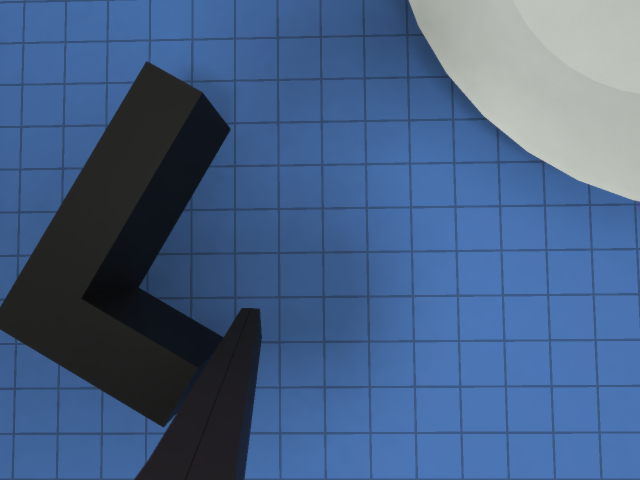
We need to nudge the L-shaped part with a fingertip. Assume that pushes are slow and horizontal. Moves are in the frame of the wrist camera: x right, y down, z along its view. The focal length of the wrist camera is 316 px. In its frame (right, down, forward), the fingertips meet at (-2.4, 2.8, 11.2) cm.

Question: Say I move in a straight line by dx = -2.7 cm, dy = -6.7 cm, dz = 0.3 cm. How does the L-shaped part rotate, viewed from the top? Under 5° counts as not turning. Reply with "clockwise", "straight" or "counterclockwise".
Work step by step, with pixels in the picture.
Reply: The push goes from (253, 320) to (180, 134).
In the picture, it goes mostly up.
The center of mass is at (134, 253). Projected to the push's height, it's at (139, 253).
The push's line passes right of the center of mass.
Pushing up, right of the center of mass, turns it counterclockwise.
Answer: counterclockwise
